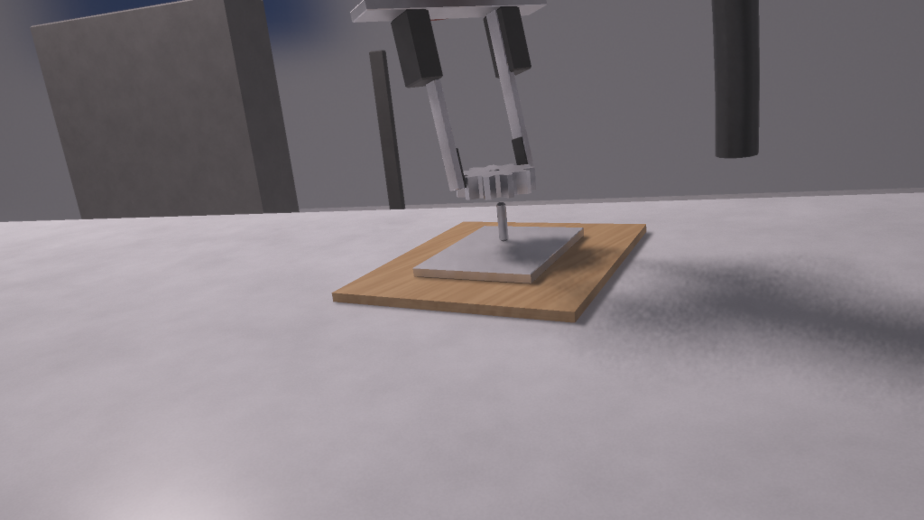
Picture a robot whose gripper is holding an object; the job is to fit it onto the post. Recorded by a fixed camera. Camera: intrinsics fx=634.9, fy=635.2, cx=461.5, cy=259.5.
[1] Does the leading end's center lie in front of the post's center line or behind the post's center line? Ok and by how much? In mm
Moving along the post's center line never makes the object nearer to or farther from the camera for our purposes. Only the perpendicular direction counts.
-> Can't tell exactly from this view: somewhere between 9.0 mm in front and 5.0 mm behind. I'd look again from closer, or from another side.
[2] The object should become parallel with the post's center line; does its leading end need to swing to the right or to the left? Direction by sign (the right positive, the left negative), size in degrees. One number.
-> 0
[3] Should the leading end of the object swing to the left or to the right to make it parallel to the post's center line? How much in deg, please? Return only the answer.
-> 0°
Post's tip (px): (500, 202)
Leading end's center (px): (496, 192)
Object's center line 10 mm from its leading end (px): (494, 175)
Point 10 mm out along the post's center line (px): (499, 186)
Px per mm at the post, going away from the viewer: 0.3
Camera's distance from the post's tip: 39.5 cm
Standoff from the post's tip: 6.8 mm
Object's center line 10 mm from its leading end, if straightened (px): (494, 175)
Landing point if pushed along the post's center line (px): (497, 202)
